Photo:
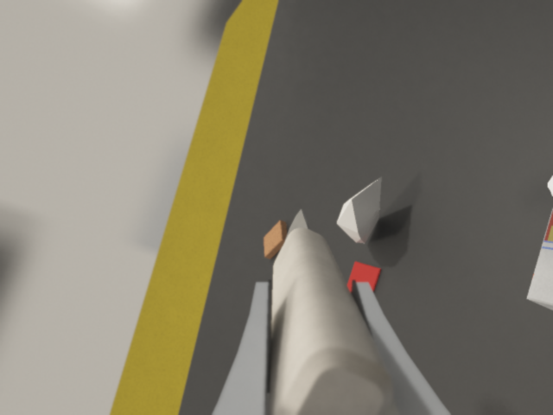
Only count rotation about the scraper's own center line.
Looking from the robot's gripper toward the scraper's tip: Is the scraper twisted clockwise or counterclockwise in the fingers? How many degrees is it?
clockwise, 26.3 degrees
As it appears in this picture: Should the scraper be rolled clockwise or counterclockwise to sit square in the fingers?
counterclockwise
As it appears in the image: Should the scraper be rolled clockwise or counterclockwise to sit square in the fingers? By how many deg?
counterclockwise, 26.3 degrees
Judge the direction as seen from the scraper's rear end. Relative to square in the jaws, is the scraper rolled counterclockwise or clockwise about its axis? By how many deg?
clockwise, 26.3 degrees
